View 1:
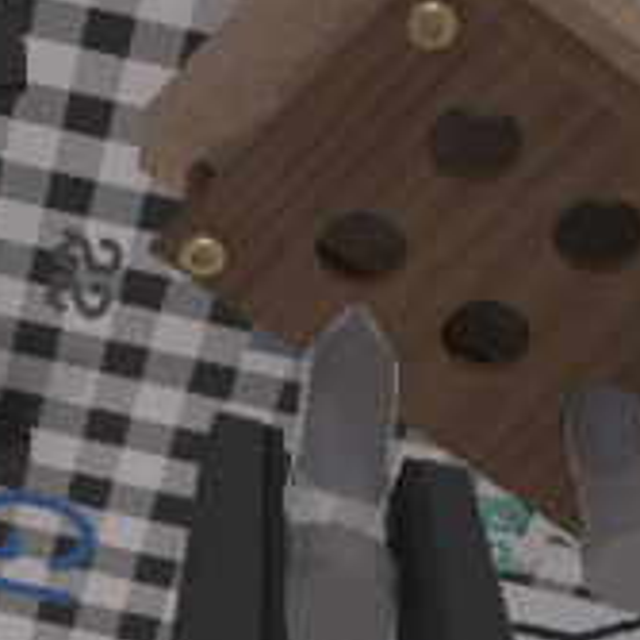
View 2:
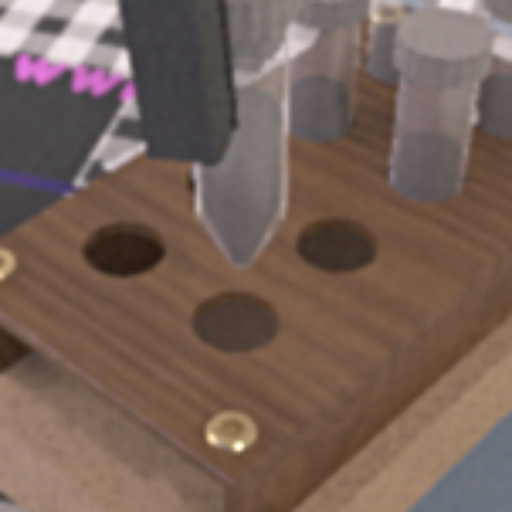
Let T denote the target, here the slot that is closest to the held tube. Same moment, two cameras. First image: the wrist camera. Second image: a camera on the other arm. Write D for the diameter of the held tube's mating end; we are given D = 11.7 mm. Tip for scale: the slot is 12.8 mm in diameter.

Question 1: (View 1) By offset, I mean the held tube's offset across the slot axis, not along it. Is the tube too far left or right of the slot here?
left
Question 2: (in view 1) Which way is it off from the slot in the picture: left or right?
Left
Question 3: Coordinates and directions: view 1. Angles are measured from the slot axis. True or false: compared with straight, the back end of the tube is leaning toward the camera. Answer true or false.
true
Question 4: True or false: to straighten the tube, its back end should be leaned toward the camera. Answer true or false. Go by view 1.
false
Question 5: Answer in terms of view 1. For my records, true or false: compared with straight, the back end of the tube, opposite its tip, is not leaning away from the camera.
True
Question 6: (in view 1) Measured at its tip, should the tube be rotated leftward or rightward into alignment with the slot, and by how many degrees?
Leftward, 5°
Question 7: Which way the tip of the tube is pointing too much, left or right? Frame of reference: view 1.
It points too much to the right.
